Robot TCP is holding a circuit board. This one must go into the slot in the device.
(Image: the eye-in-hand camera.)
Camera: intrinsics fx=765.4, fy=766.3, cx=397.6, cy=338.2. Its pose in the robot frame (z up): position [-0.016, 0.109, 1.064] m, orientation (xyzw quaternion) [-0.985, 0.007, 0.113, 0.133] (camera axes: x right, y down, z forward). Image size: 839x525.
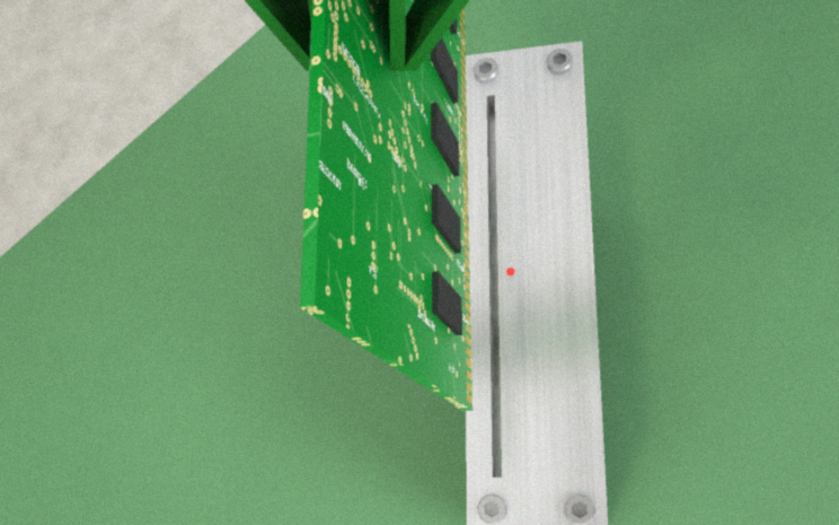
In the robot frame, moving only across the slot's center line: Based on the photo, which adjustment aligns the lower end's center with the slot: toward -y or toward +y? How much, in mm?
-y, 7 mm

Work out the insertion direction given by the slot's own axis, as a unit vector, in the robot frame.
[0.00, 0.00, -1.00]

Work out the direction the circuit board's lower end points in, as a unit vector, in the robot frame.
[0.12, 0.01, -0.99]

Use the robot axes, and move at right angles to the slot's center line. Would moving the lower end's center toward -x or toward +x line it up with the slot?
+x

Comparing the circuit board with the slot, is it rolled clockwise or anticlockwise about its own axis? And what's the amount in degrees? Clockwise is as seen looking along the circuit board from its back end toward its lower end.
Anticlockwise, 1°

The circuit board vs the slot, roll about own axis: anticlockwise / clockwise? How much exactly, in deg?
Anticlockwise, 1°

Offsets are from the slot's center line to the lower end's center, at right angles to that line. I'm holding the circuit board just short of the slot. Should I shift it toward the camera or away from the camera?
I should shift it toward the camera.

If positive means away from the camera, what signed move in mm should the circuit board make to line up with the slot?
-7 mm

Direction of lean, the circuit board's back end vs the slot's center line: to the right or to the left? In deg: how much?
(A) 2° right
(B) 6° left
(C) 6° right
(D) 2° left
B

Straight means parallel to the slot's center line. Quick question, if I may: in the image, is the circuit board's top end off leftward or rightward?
It is off 6° leftward.
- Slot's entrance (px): [493, 273]
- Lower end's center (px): [463, 165]
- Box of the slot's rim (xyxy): [486, 101, 501, 468]
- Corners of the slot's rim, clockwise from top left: [486, 102], [495, 101], [501, 468], [492, 468]
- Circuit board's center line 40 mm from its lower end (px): [388, 32]
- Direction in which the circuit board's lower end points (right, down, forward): [0.34, 0.25, 0.91]
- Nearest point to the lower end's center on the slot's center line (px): [471, 201]
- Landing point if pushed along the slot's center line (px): [487, 243]
